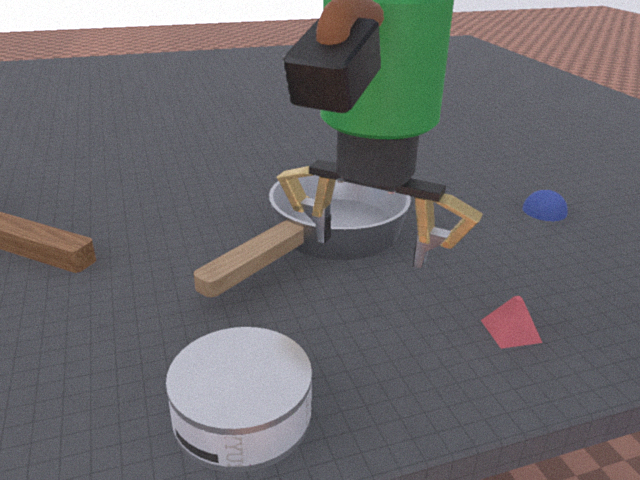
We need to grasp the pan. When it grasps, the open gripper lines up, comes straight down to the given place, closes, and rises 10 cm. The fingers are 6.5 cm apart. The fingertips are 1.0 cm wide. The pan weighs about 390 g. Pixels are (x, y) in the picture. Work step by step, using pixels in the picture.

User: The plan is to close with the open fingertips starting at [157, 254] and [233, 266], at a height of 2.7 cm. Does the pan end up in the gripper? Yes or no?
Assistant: Way in: a finger hits the pan at [231, 264].
Answer: No
